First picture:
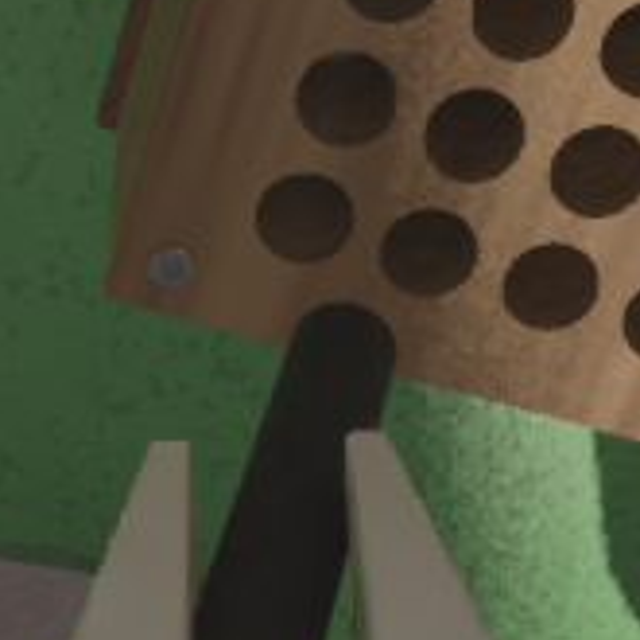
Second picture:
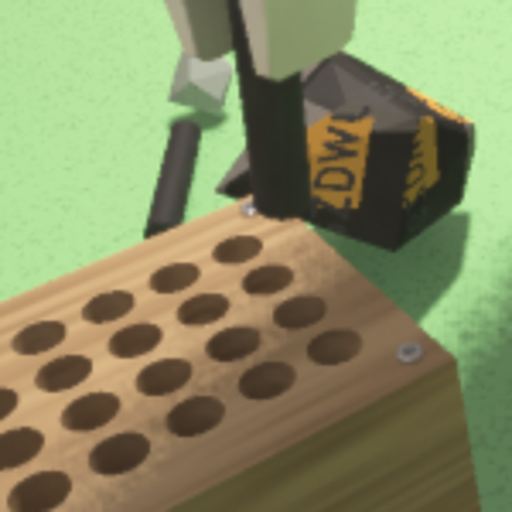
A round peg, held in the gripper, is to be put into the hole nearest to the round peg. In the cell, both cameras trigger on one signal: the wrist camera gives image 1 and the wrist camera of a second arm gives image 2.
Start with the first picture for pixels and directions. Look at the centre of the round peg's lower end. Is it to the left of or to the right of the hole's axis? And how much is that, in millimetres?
2.4 mm right

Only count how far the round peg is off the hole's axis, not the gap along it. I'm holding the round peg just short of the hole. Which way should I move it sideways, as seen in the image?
Left.

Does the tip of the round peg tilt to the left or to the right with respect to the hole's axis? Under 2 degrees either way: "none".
Right

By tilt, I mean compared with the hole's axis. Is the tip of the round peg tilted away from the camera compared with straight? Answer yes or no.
yes

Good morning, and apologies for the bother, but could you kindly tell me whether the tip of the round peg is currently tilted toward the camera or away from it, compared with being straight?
Away

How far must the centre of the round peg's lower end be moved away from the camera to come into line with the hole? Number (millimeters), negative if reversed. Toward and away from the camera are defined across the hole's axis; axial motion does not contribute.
1.4
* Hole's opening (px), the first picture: [304, 218]
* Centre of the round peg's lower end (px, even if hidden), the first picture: [344, 346]
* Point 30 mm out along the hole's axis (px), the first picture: [318, 369]
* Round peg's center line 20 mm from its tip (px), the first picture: [309, 462]
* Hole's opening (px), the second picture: [334, 346]
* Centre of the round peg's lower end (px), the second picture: [284, 204]
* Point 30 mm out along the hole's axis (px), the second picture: [300, 198]
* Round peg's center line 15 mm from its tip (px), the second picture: [275, 129]
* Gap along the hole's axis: 29.0 mm
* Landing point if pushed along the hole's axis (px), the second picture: [318, 347]
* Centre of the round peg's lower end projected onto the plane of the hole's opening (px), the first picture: [328, 202]

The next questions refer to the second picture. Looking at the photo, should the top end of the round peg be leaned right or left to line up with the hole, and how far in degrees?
Left, 5°

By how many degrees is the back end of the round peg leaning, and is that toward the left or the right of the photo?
5°, toward the right.
